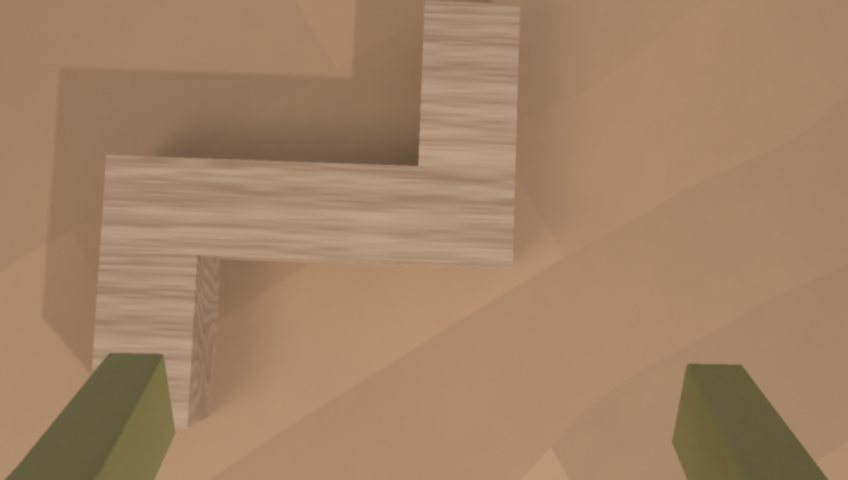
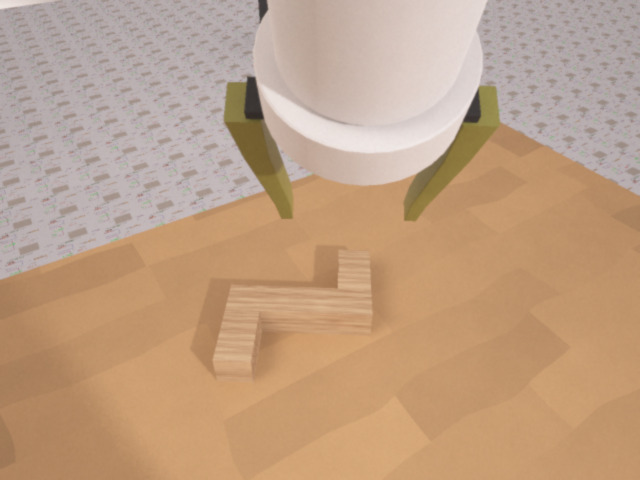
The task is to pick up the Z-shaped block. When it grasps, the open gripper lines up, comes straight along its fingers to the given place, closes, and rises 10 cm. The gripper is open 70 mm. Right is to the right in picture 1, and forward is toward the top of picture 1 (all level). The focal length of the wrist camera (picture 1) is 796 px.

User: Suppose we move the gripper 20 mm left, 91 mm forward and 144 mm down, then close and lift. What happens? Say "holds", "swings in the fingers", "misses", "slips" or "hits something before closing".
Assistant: hits something before closing
